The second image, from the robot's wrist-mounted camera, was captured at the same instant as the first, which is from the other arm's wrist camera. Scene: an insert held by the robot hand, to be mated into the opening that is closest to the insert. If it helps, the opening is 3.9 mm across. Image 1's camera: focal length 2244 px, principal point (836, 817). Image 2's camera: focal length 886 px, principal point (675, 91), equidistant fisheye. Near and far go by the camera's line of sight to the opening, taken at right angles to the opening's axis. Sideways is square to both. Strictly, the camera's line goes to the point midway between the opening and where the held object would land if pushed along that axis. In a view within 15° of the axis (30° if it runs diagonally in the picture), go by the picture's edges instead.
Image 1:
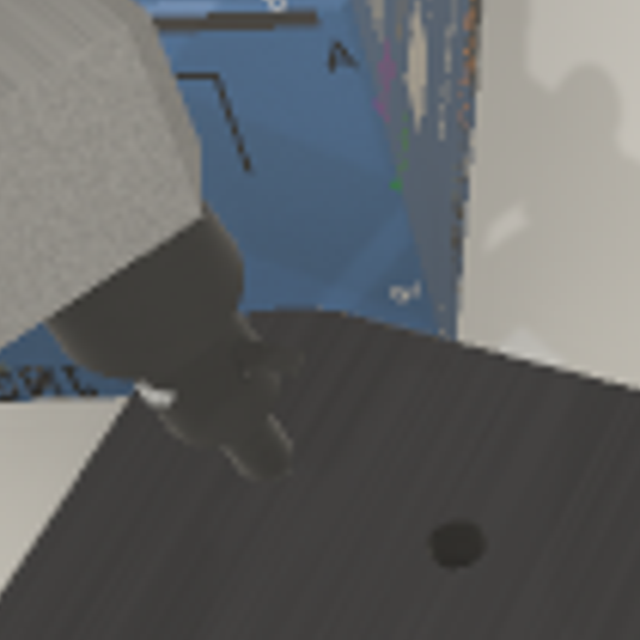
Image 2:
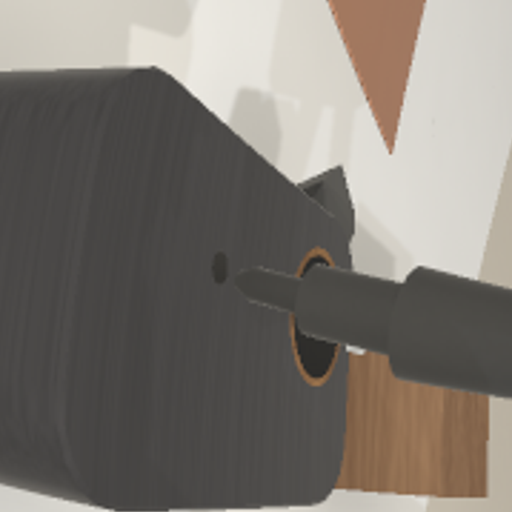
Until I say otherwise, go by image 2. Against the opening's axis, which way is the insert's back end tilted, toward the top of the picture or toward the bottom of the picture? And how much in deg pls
down, 10 deg
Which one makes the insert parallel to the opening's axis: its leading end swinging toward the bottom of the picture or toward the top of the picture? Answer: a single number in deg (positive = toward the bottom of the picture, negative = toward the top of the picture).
10
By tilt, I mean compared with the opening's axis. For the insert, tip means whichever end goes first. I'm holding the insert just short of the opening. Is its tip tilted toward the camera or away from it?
Away from the camera.
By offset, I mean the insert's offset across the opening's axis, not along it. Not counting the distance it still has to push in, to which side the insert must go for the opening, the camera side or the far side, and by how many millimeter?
To the far side, 9.9 mm.
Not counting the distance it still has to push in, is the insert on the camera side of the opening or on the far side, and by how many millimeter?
On the camera side, 9.9 mm.
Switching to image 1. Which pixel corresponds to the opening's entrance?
(456, 544)
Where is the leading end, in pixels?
(274, 470)
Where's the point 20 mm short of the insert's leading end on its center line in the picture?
(140, 283)
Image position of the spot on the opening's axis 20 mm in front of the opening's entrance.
(395, 330)
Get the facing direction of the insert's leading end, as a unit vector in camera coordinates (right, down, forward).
[0.13, 0.36, 0.93]
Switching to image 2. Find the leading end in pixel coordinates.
(238, 280)
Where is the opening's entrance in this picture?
(220, 267)
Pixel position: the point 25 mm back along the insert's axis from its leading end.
(470, 336)
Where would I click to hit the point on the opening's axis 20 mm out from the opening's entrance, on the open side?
(383, 275)
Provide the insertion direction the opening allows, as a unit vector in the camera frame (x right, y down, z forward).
[-1.00, 0.01, -0.02]
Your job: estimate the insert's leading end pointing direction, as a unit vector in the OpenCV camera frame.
[-0.99, -0.14, 0.10]
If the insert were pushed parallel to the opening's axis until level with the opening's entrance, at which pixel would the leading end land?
(176, 276)
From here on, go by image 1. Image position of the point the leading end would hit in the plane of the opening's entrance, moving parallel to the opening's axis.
(303, 544)
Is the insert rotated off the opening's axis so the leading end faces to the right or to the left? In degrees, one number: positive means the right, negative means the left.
9
